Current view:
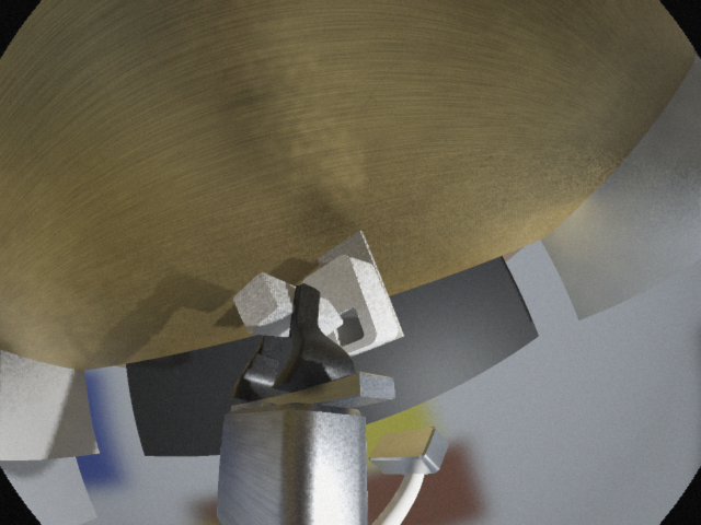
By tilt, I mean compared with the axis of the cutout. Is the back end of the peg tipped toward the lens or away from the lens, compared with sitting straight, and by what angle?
Toward the lens, 16°
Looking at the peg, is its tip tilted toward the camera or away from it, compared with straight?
away
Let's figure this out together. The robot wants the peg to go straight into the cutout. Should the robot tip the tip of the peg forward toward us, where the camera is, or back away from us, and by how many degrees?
Forward toward us, 16 degrees.
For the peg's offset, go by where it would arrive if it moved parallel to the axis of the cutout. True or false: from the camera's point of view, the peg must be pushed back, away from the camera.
False
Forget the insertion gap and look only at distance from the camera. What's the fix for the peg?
Move it toward the camera.
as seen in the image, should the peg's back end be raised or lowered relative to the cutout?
it should be lowered.
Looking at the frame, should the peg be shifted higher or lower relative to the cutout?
Lower
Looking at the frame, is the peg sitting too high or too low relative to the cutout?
Too high
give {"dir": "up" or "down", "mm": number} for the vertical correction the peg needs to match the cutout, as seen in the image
{"dir": "down", "mm": 6}
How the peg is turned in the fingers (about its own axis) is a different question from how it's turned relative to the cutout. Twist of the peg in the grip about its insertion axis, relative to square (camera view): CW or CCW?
CCW
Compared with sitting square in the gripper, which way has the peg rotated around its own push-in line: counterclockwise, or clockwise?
It has rotated counterclockwise, by 15 degrees.
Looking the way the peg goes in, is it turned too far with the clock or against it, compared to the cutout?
Against it
